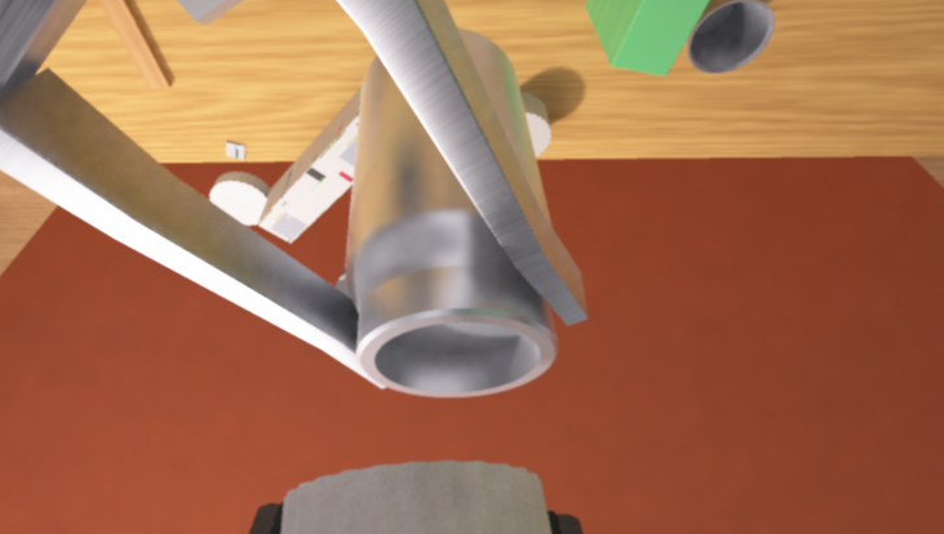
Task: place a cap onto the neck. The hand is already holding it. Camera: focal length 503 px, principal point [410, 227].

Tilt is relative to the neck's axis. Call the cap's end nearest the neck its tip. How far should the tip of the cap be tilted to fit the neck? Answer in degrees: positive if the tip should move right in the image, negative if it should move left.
+3°

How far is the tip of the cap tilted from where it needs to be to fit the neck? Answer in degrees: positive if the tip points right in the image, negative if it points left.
-3°

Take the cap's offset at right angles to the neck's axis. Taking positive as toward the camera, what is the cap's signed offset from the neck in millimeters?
-4 mm

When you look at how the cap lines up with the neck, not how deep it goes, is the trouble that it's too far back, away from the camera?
Yes

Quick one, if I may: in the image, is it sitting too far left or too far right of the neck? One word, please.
left

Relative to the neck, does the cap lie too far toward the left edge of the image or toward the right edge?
It lies too far toward the left edge.
